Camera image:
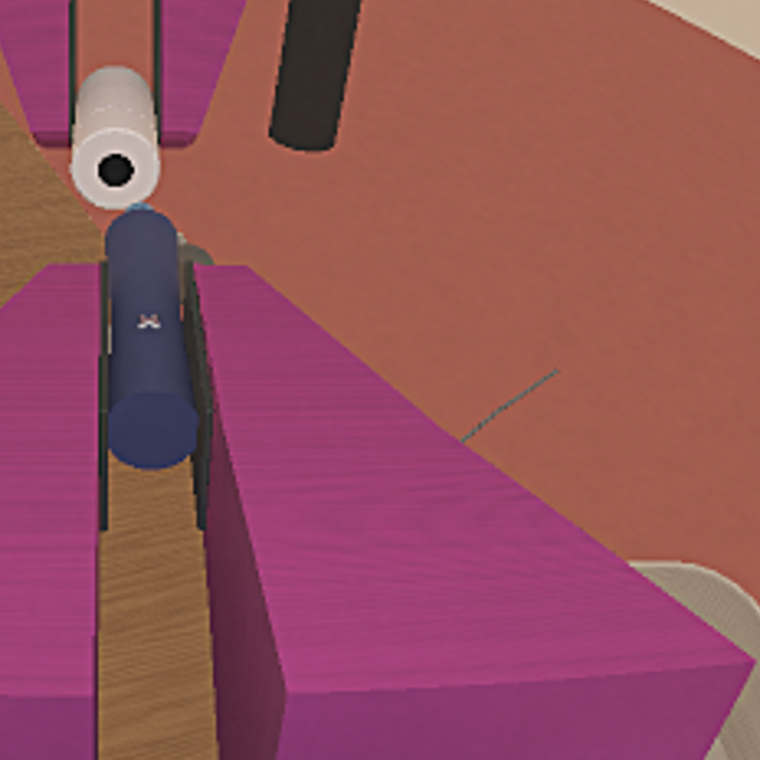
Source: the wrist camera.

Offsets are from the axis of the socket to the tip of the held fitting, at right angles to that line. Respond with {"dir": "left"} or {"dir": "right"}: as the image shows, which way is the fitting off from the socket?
{"dir": "right"}
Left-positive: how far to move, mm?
3.0 mm
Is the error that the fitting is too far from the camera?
Yes
